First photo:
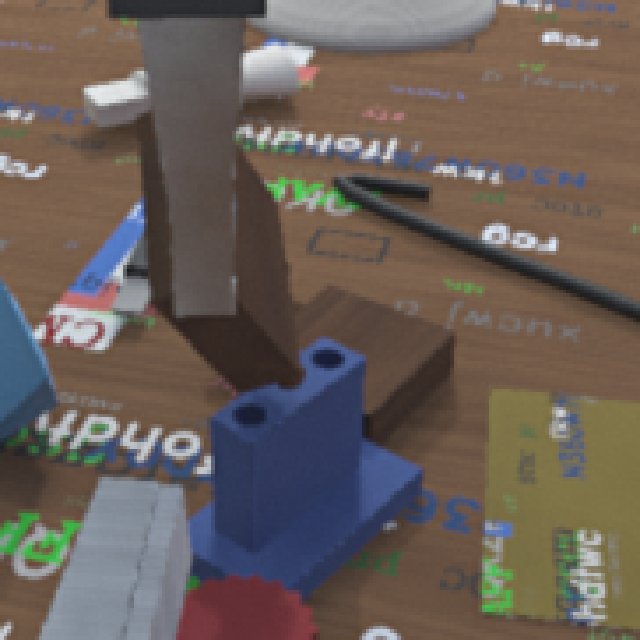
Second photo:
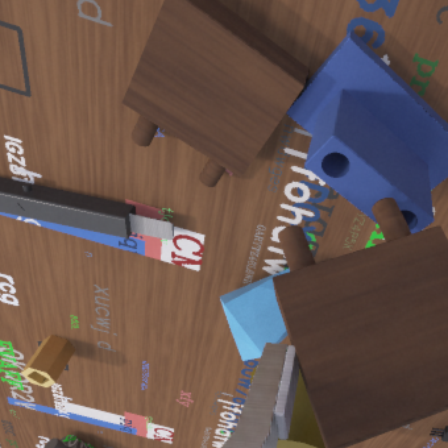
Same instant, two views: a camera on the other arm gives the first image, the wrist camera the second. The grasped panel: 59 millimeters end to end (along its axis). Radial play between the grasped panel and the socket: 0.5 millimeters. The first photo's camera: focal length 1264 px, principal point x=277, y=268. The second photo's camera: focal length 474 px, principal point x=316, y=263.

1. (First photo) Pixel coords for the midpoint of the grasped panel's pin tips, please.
x=284, y=324
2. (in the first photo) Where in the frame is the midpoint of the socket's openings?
x=290, y=386
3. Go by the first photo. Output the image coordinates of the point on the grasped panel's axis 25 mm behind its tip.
x=242, y=273
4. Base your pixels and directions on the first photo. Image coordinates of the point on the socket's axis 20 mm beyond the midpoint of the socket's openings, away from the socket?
x=290, y=314
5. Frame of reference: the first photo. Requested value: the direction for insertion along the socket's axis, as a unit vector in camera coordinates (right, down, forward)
[0.00, 0.85, 0.52]
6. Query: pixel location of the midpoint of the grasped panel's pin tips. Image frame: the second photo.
x=336, y=217
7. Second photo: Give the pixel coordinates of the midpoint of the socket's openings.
x=371, y=194
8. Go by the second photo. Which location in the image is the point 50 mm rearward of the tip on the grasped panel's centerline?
x=406, y=383
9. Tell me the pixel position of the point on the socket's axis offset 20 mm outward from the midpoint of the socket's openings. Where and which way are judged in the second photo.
x=368, y=235
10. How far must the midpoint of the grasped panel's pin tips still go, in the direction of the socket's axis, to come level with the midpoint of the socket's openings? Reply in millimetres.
11 mm
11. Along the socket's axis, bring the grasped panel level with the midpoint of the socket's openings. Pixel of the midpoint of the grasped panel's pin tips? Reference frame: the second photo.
x=340, y=196
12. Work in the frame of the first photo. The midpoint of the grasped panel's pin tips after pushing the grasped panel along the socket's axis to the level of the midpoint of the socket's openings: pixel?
x=284, y=362
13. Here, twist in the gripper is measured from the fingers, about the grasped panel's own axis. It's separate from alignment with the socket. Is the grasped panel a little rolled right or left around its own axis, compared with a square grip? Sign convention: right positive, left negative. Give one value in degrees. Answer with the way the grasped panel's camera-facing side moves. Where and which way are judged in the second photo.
5.6
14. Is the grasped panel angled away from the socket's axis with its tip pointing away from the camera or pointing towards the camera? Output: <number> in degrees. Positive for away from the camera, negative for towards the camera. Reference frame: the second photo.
-23.7
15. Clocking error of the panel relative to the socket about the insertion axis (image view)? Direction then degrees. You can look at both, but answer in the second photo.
CCW 41.9 deg
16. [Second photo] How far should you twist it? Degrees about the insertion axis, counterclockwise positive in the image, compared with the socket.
-41.9
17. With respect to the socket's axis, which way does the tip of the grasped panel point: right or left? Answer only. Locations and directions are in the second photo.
left
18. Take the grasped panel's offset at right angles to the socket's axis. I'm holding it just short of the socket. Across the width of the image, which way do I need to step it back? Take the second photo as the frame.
To the right.
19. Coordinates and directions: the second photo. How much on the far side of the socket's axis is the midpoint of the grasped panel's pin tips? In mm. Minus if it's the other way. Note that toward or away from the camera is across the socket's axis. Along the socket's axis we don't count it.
2
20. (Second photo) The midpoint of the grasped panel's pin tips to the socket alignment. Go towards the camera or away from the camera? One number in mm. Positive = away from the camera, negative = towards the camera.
-2
